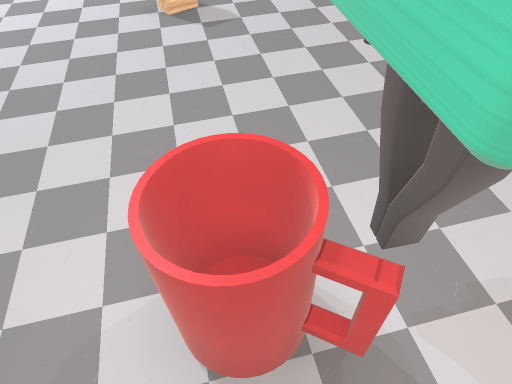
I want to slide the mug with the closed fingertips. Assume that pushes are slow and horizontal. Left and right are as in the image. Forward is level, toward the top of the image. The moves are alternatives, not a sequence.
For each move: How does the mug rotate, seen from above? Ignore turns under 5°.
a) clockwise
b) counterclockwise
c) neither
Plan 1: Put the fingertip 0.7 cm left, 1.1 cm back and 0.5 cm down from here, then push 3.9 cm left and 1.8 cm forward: b
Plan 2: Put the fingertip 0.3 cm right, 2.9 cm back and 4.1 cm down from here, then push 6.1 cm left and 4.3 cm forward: b
